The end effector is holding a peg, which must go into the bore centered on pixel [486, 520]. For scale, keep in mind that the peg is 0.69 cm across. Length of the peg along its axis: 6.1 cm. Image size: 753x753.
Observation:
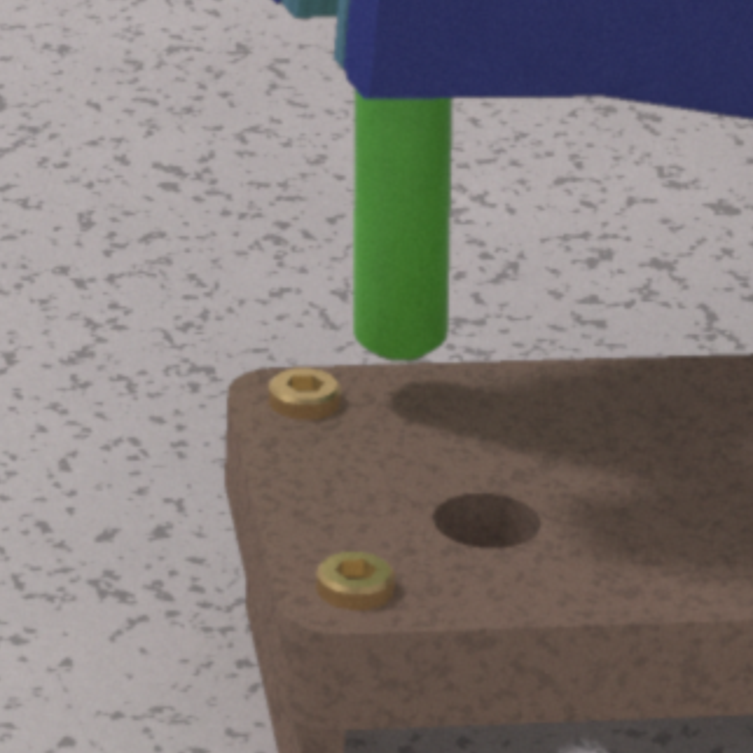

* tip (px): (400, 343)
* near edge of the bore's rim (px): (485, 548)
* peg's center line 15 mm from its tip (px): (402, 167)
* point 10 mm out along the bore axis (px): (495, 395)
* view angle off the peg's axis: 56.9°
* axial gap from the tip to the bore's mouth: 4.4 mm
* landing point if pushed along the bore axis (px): (397, 396)
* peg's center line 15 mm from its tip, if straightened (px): (411, 158)

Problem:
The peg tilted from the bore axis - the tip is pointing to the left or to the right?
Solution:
right

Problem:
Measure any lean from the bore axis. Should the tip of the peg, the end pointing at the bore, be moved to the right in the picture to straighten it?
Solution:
No

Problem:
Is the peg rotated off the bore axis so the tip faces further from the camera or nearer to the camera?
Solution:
further

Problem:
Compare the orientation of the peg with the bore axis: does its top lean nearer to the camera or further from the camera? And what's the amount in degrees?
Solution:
nearer, 4.9°

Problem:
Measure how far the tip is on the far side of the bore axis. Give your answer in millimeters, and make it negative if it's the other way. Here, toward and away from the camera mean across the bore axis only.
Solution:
17.0

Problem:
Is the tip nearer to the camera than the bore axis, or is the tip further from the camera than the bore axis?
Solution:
further
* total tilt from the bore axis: 5.4°
